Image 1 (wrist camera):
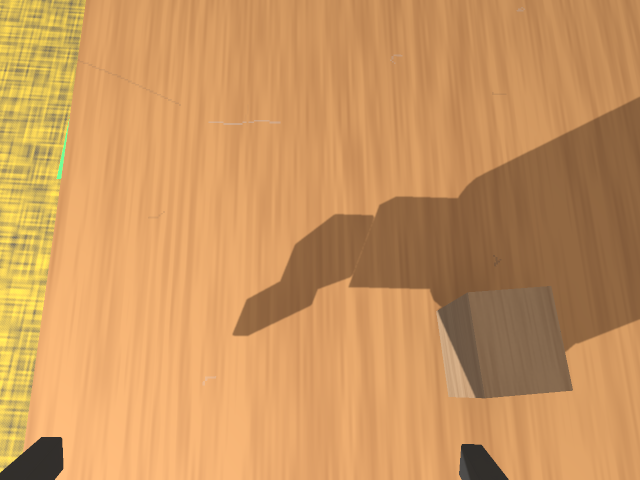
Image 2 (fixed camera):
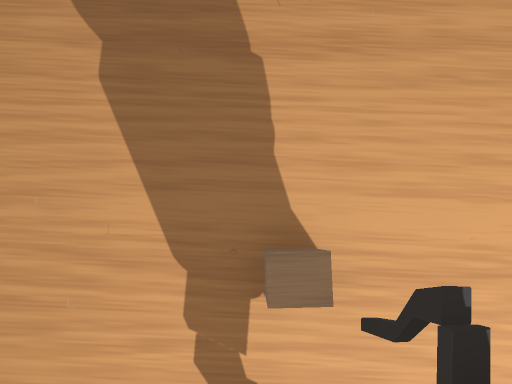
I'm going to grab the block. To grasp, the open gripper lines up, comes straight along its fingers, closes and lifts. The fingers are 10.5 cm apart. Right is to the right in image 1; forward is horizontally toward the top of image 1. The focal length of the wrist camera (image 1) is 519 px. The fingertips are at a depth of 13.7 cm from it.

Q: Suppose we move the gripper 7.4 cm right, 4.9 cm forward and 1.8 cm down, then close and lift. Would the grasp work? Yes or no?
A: Yes
